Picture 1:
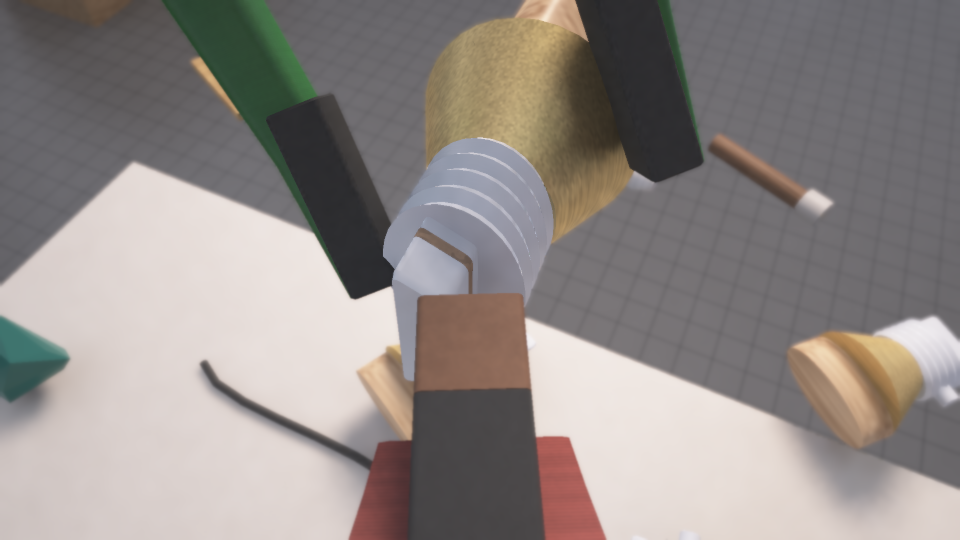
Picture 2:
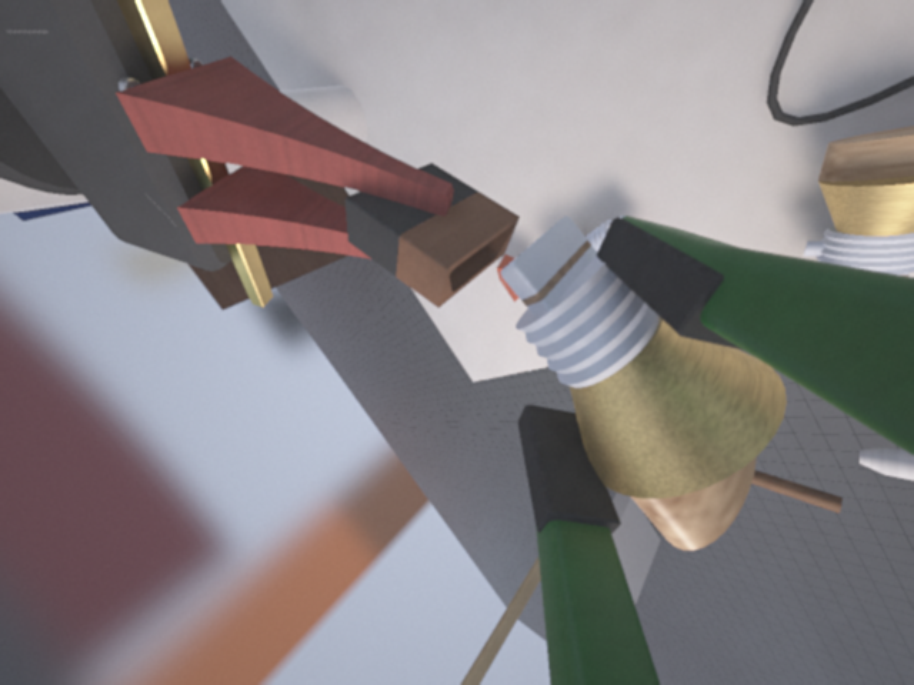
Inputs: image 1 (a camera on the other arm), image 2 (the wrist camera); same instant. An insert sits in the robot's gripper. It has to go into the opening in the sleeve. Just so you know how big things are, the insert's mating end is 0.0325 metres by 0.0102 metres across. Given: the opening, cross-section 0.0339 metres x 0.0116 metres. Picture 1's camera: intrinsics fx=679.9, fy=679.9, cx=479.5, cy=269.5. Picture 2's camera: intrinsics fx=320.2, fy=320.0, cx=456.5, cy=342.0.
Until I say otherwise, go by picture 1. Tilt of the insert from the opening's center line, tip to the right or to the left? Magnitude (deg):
left, 21.3°
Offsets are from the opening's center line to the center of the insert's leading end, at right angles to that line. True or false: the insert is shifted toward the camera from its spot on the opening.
False
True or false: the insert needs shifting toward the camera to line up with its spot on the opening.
True
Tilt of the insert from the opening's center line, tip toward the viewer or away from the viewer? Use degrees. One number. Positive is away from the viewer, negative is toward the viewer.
1.0
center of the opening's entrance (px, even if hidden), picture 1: (472, 367)
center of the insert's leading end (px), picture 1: (423, 341)
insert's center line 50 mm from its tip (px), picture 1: (509, 170)
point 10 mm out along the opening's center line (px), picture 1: (470, 318)
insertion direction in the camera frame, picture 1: [0.03, 0.75, -0.66]
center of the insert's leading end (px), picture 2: (530, 245)
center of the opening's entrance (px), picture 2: (481, 260)
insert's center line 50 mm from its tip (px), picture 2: (637, 378)
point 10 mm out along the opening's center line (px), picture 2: (508, 278)
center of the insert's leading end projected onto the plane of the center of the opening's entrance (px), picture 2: (501, 227)
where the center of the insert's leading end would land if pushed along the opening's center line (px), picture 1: (421, 389)
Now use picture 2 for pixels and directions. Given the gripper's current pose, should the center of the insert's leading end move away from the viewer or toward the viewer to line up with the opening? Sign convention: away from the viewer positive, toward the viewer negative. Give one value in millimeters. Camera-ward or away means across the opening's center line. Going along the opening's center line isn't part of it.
0.0
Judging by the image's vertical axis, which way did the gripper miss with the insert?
Up
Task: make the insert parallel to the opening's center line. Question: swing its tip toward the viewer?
no
